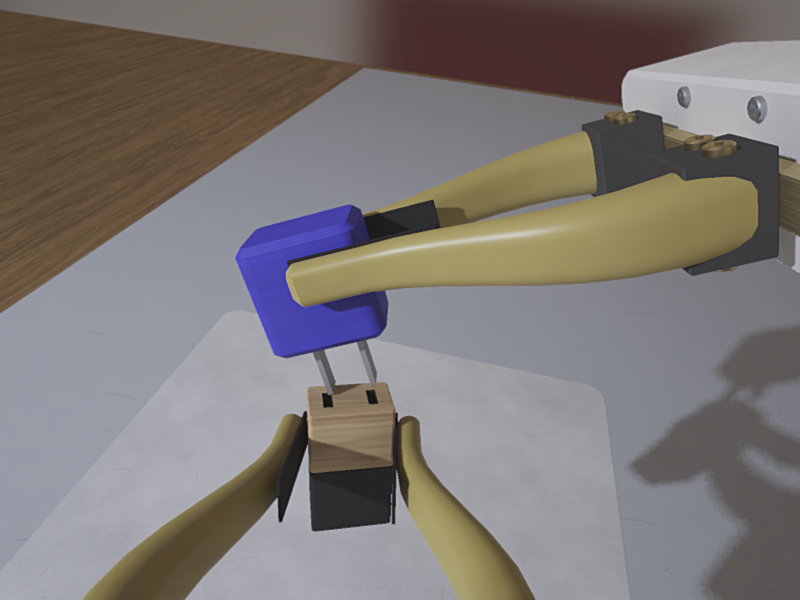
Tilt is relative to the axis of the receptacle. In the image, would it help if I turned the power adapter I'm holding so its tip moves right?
No

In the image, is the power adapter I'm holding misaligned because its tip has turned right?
Yes

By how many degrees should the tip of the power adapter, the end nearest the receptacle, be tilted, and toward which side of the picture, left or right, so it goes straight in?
17° to the left

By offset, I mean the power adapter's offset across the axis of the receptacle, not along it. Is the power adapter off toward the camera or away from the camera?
away from the camera

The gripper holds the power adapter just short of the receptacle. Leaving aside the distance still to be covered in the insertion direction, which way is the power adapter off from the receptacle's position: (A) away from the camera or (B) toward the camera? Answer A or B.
A

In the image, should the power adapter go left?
Yes

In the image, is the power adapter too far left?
No

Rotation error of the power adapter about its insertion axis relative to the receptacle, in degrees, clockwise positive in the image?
+12
